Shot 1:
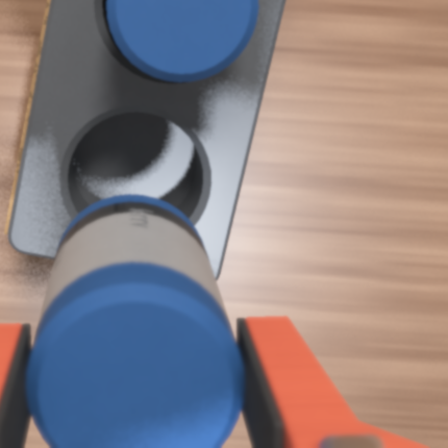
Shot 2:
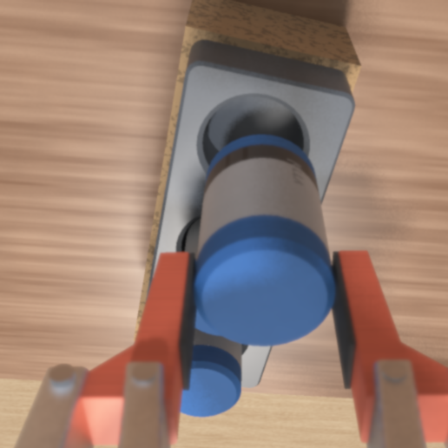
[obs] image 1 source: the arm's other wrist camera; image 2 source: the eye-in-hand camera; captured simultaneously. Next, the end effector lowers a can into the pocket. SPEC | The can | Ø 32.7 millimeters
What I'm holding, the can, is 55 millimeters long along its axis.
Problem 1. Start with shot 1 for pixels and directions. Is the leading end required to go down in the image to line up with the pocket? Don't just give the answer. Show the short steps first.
Leading end at (130, 264), pocket at (135, 181)
Gap along the axis ≈ 40.1 mm
Pushed straight in, it lands at (129, 213)
Its miss has a component of 32.6 px down in the image
Scale that way ≈ 3.64 px/mm
Offset = 32.6 / 3.64 = 9.0 mm
Final answer: no
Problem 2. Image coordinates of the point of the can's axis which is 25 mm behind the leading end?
(132, 311)
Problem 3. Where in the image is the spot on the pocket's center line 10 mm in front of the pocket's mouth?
(136, 190)
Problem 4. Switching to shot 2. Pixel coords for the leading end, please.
(260, 182)
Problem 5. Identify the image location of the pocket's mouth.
(253, 147)
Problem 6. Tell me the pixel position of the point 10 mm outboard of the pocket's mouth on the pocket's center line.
(253, 160)
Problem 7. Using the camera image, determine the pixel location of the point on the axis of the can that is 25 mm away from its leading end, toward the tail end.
(262, 228)
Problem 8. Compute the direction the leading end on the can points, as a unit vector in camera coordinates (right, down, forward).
[0.00, -0.60, 0.80]
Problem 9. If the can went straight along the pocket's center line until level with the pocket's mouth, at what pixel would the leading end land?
(258, 124)
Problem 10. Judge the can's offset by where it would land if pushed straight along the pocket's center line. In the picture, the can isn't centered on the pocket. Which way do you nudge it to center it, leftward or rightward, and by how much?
Leftward, 2.1 mm
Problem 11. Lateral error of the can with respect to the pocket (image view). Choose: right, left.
Right
